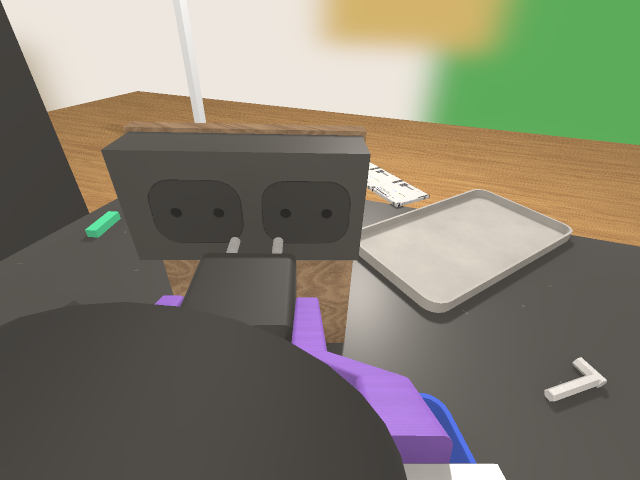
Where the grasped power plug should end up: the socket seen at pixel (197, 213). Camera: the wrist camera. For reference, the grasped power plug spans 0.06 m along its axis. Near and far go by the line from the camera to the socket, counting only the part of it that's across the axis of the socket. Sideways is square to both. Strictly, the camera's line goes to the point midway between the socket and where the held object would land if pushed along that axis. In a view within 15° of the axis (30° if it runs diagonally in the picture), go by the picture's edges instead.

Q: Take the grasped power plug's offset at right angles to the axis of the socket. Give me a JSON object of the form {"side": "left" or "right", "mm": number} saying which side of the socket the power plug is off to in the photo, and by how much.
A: {"side": "right", "mm": 28.4}
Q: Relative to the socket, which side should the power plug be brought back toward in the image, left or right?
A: Left
